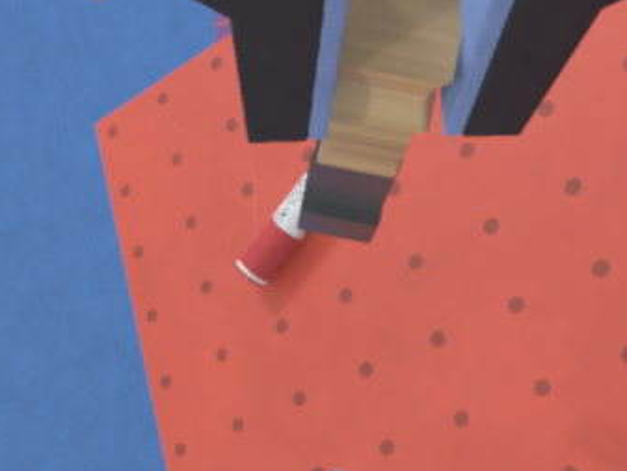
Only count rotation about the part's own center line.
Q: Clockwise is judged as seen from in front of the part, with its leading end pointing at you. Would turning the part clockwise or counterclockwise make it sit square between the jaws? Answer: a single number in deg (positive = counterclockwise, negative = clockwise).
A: -13

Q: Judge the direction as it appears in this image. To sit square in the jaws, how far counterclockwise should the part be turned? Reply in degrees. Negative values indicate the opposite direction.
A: 13

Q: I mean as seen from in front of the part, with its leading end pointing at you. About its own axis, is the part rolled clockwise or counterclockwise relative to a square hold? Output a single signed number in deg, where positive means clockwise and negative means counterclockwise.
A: -13

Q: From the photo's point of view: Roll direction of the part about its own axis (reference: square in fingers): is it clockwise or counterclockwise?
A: Clockwise
